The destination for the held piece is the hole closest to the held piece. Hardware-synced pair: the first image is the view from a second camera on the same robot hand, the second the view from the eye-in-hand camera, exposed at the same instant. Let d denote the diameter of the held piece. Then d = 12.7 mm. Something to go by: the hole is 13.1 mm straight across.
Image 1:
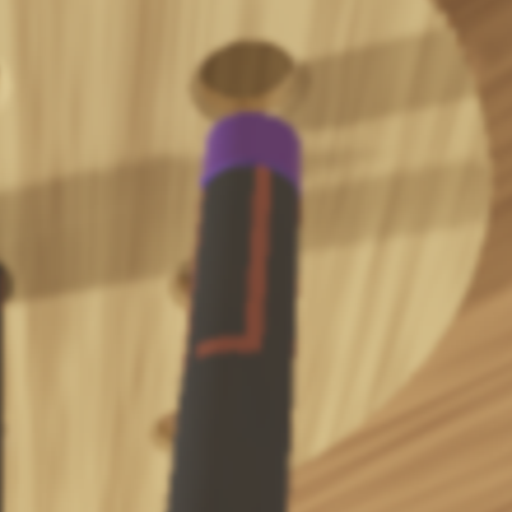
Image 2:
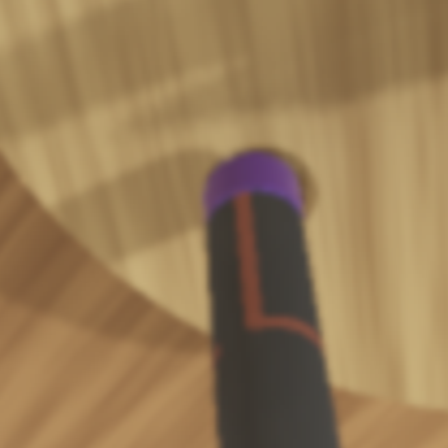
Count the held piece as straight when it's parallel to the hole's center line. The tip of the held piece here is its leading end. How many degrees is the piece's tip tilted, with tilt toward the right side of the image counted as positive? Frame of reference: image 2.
-9°

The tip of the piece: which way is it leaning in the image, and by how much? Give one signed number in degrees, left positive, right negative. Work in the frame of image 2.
9°

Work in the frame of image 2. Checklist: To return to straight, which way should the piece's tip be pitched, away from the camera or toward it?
The tip should be pitched 3° toward the camera.

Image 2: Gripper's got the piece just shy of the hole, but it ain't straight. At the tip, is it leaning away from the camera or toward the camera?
Away

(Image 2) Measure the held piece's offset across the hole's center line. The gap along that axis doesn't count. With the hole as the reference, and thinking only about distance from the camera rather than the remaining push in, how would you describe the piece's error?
Closer to the camera than the target

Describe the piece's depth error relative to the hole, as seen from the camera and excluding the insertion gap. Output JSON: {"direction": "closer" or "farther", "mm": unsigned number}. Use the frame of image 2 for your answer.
{"direction": "closer", "mm": 4.2}
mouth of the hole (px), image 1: (250, 85)
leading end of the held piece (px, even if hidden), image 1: (254, 143)
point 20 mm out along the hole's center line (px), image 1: (272, 193)
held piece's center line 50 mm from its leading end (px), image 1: (230, 466)
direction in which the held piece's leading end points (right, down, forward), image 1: [0.17, -0.80, 0.57]
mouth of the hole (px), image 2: (260, 192)
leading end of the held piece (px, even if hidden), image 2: (250, 189)
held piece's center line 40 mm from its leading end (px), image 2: (270, 374)
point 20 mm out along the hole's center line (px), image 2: (243, 274)
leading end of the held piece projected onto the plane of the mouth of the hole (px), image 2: (256, 165)
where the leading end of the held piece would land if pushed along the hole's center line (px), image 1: (247, 110)

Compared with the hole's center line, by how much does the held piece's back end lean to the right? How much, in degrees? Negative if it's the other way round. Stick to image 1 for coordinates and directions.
-9

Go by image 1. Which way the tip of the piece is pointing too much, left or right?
It points too much to the right.
